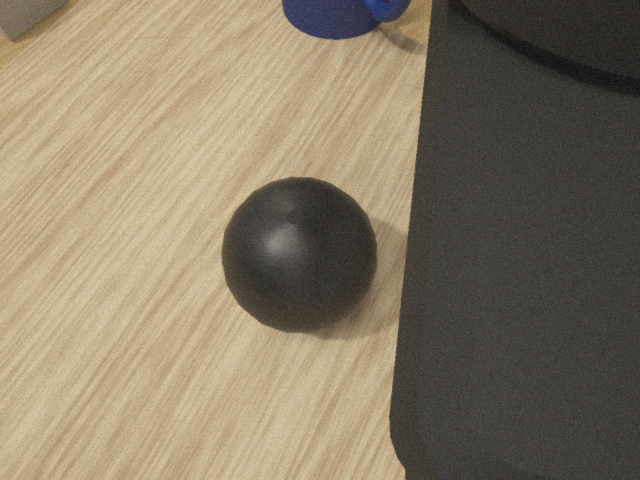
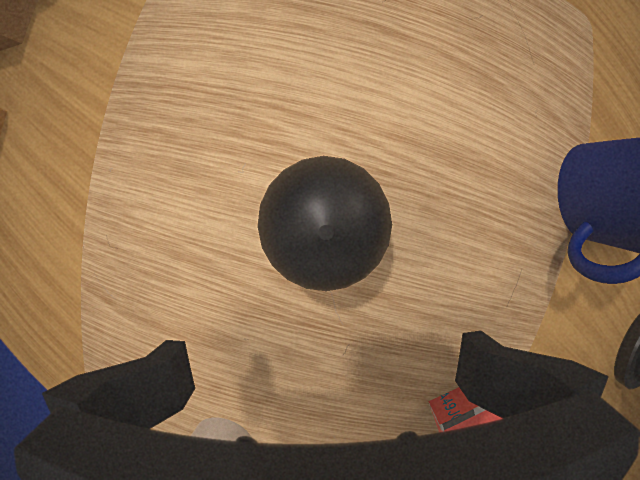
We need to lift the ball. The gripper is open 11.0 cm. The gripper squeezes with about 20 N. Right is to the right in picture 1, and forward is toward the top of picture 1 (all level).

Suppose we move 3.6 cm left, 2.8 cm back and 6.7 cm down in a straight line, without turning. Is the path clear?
No
